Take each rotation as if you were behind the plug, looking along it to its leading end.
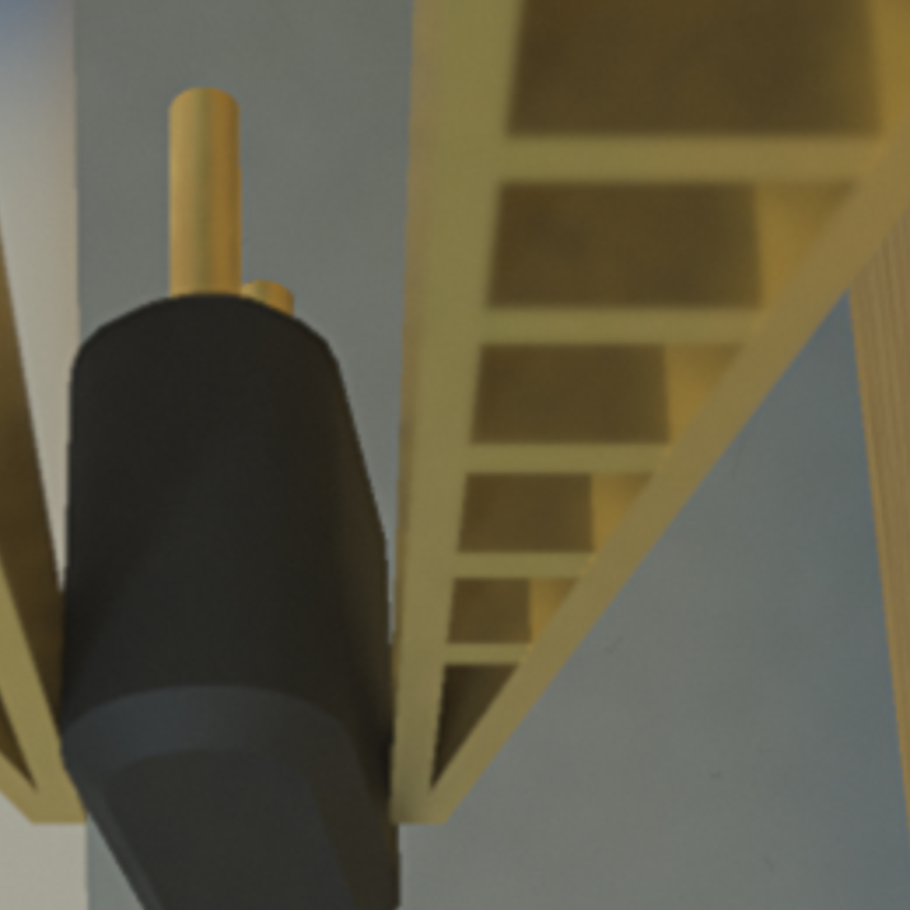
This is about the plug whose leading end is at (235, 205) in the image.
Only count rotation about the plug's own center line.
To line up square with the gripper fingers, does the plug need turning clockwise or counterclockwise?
clockwise
